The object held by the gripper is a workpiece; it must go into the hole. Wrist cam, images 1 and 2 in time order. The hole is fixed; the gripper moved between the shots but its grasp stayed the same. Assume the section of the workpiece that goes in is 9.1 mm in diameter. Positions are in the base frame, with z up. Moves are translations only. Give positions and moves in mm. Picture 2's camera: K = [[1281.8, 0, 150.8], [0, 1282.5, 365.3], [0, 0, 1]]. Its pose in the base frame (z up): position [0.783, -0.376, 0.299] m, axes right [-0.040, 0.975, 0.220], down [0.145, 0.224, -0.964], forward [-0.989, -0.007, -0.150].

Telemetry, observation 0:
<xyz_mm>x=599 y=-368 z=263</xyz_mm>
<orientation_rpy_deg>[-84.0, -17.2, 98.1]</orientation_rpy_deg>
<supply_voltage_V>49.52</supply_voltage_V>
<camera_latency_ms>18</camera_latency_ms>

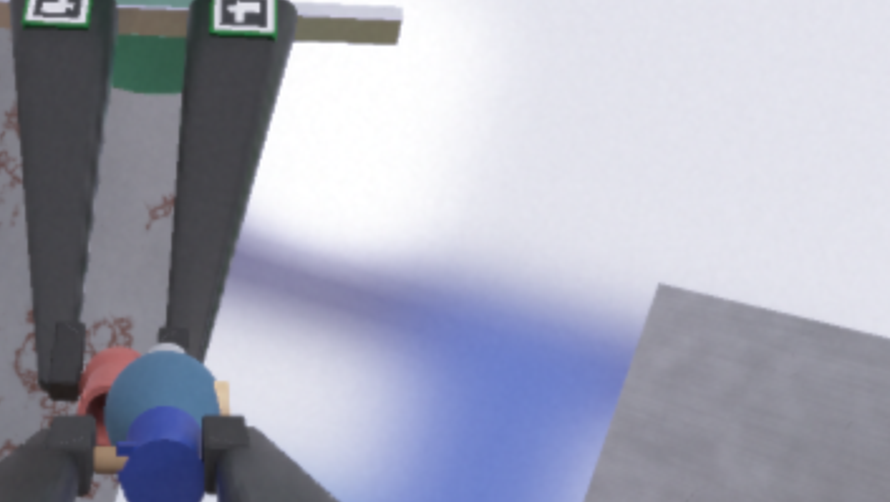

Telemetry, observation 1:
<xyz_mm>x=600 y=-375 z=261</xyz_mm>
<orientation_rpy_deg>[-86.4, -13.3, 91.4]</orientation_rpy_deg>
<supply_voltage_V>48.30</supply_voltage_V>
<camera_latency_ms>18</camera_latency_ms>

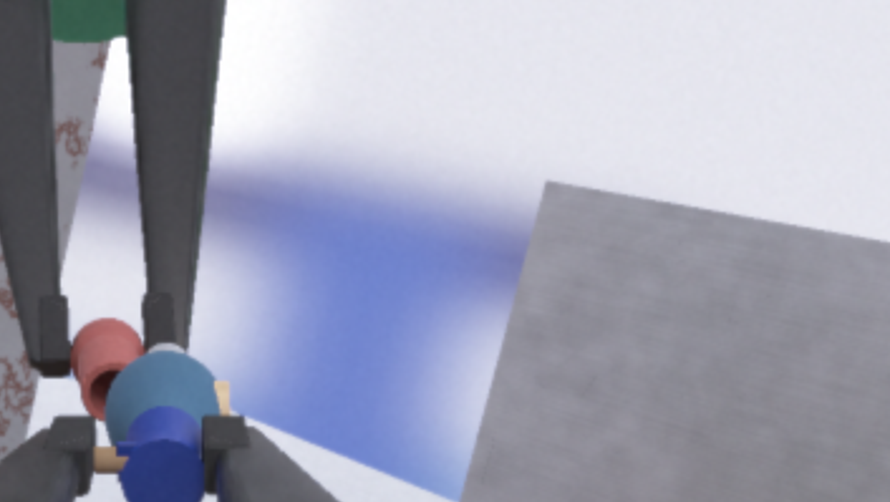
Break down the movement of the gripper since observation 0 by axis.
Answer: x=1 y=-7 z=-2

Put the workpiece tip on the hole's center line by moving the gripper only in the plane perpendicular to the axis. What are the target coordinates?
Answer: x=600 y=-383 z=253
